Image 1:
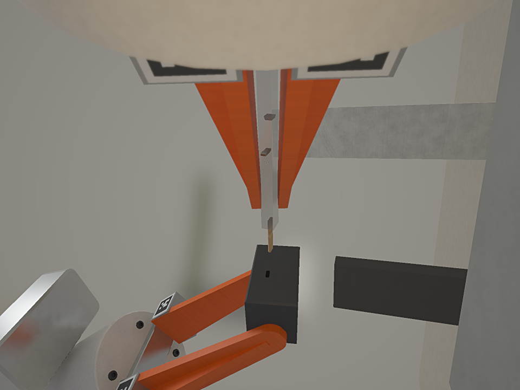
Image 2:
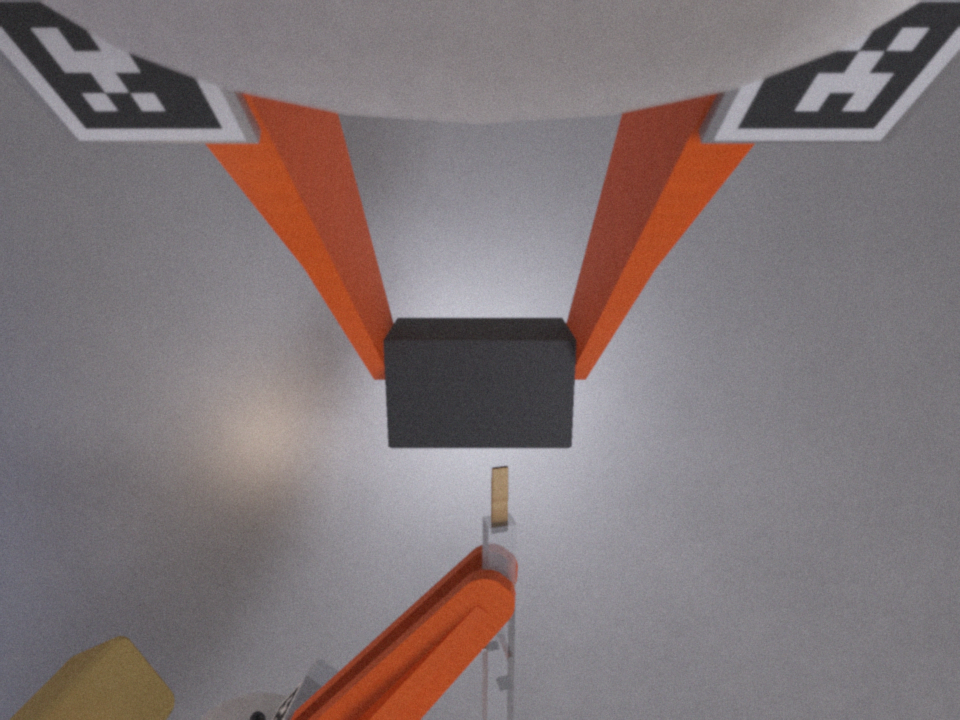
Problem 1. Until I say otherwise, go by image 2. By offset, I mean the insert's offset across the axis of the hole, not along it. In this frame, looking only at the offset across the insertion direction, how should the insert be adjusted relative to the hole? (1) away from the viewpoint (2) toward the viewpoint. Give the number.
2

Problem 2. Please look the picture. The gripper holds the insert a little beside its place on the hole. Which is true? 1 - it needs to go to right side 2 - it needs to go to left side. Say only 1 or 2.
2
